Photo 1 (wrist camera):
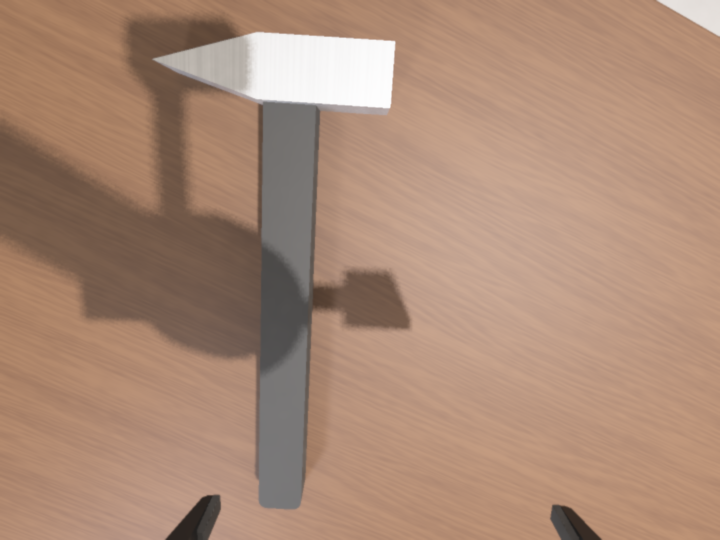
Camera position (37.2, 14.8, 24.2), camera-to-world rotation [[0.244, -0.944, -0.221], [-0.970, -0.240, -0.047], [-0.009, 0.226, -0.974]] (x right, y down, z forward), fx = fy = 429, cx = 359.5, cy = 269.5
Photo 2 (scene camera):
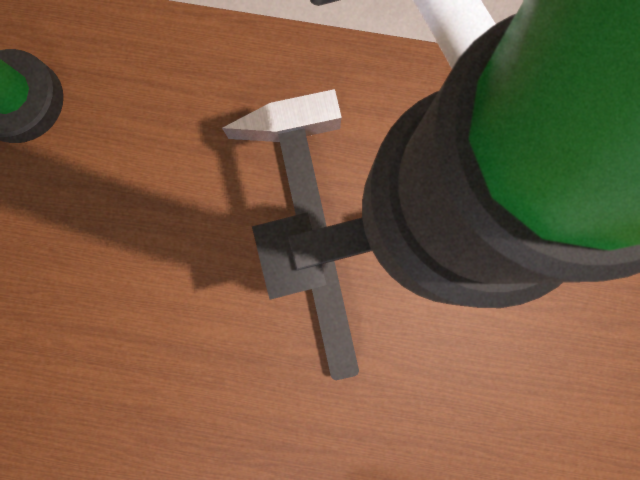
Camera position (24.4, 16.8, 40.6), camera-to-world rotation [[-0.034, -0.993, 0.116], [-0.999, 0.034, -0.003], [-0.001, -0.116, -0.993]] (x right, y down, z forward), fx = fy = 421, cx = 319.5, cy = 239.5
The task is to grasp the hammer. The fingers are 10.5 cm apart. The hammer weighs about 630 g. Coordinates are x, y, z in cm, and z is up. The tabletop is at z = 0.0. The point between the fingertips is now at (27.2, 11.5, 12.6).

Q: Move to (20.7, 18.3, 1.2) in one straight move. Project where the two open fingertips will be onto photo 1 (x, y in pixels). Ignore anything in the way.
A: (154, 424) and (327, 429)

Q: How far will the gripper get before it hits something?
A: All the way

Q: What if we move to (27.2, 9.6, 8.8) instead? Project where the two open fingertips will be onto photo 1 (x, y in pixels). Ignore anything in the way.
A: (299, 441) and (556, 448)

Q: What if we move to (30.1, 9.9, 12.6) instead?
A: (289, 434) and (633, 444)

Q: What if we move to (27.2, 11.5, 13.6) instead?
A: (210, 525) and (564, 535)

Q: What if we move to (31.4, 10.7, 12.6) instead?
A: (274, 392) and (626, 402)

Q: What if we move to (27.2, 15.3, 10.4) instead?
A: (138, 433) and (425, 441)

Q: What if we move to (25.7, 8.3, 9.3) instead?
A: (318, 488) and (577, 496)

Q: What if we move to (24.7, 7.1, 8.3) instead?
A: (344, 498) and (586, 505)
